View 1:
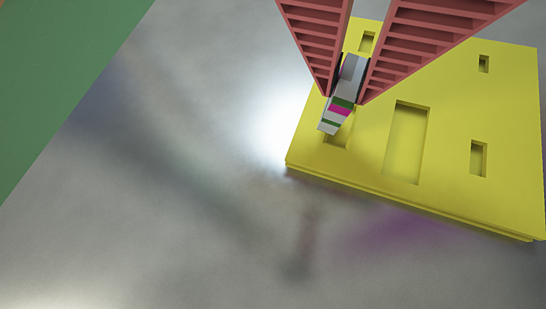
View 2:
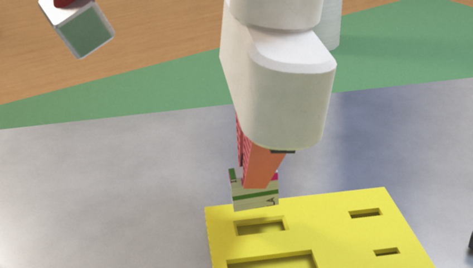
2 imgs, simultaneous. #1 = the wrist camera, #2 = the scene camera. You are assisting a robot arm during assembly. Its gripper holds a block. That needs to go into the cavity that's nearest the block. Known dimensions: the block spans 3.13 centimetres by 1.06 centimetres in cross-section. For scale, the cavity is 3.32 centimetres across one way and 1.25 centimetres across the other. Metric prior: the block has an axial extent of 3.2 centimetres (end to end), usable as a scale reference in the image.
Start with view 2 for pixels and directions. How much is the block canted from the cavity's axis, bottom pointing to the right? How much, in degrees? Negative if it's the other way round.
2
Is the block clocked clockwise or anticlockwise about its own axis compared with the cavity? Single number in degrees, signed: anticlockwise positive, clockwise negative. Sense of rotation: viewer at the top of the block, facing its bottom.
0
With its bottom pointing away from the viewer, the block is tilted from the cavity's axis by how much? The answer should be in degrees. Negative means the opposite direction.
10
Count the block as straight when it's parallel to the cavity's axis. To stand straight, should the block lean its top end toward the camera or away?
away
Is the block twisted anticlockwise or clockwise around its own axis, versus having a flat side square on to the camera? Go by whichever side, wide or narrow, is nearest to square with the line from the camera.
Anticlockwise
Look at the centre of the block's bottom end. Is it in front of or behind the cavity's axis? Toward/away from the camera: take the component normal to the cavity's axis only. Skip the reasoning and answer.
Behind
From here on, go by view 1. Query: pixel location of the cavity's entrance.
[342, 122]
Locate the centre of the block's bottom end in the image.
[332, 110]
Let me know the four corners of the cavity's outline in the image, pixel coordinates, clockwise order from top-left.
[339, 100], [357, 104], [345, 146], [326, 141]
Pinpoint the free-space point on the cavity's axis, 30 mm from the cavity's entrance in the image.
[352, 93]
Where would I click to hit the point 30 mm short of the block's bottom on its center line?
[348, 82]
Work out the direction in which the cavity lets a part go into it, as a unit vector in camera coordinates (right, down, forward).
[0.08, 0.41, 0.91]
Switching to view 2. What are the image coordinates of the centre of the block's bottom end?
[255, 203]
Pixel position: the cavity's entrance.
[260, 225]
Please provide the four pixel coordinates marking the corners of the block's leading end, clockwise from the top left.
[232, 201], [275, 194], [278, 204], [234, 211]
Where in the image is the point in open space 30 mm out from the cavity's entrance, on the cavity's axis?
[260, 190]
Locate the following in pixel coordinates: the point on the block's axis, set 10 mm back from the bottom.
[254, 193]
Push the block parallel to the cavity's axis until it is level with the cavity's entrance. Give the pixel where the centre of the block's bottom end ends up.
[255, 218]
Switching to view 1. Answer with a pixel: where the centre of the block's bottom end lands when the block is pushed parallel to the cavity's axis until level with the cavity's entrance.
[329, 122]
